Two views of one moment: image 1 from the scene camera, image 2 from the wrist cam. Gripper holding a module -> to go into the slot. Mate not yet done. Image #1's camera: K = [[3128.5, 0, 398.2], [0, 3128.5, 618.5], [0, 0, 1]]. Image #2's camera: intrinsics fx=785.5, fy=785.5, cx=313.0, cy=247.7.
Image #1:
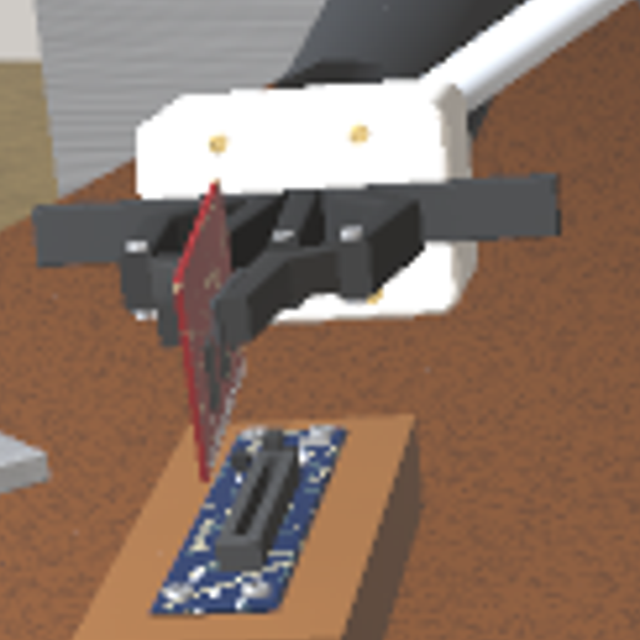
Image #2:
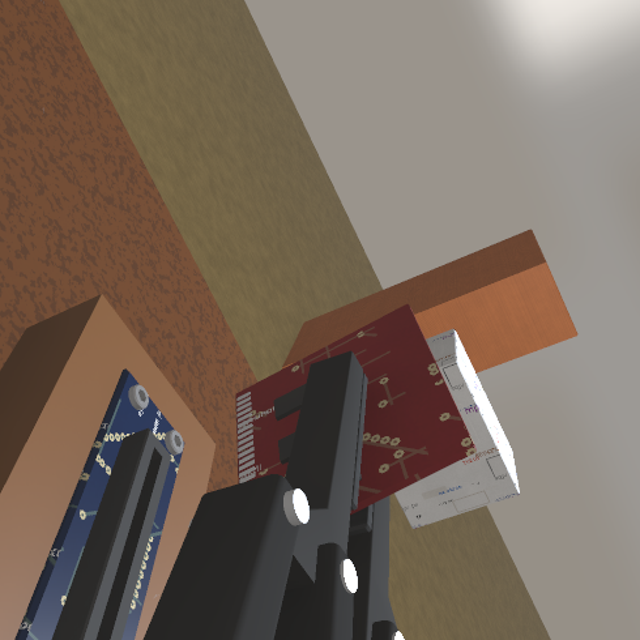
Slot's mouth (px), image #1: [258, 493]
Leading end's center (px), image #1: [224, 425]
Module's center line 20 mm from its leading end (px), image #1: [212, 339]
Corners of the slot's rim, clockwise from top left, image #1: [268, 455], [282, 454], [247, 534], [231, 535]
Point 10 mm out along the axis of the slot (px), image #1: [253, 449]
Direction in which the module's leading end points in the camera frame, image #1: [0.09, 0.85, 0.51]
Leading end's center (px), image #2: [239, 468]
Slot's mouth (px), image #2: [129, 549]
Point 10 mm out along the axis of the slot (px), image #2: [173, 533]
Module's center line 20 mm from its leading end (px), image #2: [325, 424]
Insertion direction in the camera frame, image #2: [-0.89, 0.39, 0.25]
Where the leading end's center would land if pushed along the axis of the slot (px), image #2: [154, 499]
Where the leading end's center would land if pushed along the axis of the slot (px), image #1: [234, 517]
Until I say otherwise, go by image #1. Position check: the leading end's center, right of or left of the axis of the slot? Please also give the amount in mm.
6 mm left
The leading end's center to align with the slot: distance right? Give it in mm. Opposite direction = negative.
6
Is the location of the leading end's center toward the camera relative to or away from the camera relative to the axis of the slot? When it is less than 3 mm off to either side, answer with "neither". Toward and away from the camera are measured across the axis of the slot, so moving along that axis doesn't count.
Toward
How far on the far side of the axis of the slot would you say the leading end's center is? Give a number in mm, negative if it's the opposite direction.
-14
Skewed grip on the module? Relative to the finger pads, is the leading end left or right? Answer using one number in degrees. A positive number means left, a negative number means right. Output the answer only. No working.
1.2
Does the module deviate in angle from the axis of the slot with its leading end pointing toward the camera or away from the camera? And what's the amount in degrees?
9.7 deg away
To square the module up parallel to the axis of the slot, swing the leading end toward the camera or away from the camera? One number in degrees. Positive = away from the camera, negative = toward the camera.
-9.7
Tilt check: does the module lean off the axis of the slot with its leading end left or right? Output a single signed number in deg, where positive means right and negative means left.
1.2
